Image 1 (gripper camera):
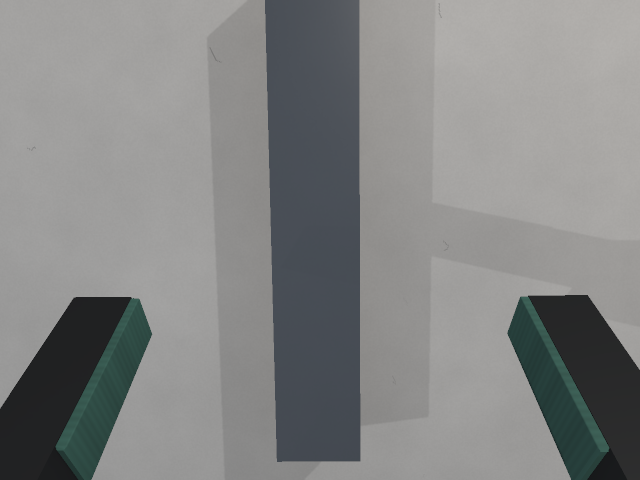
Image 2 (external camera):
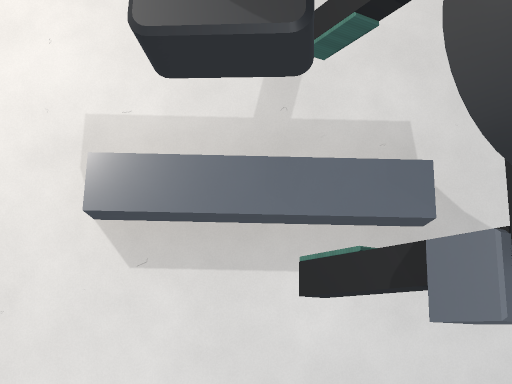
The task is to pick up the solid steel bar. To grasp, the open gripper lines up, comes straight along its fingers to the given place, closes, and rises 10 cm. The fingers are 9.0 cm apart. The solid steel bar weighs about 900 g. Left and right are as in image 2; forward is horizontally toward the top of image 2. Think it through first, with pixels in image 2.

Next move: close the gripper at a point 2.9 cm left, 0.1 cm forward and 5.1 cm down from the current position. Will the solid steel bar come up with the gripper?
Open fingertips: (241, 270) and (246, 100)
Their height above the table: 1.1 cm
Way in: clear.
The fingers overlap it by 1.7 cm from their tips.
Width at the pads: 2.9 cm
Once gripped, the pads press on it head-on.
Weight: about 900 g
Center of mass: (259, 190)
The pads can hold that.
Answer: Yes
